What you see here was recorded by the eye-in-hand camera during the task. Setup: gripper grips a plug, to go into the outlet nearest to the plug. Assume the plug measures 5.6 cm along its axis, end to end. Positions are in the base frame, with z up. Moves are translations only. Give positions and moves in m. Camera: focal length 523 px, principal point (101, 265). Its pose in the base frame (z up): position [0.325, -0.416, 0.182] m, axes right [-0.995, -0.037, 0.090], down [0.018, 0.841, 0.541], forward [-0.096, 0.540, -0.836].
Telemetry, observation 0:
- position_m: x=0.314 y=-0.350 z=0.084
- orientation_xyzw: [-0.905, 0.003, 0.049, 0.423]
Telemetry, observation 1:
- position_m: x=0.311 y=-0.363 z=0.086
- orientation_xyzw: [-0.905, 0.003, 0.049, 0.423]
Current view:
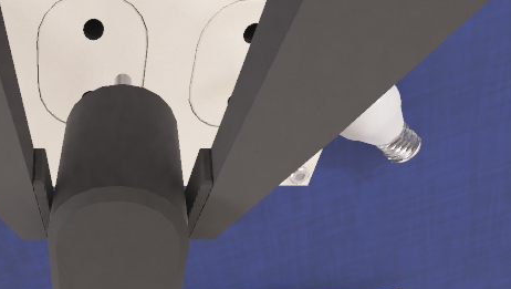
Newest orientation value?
[-0.905, 0.003, 0.049, 0.423]
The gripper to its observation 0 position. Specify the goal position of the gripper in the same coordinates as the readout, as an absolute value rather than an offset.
x=0.314 y=-0.350 z=0.084
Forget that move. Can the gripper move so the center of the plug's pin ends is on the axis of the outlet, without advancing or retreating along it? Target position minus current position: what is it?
x=0.007 y=-0.007 z=0.001
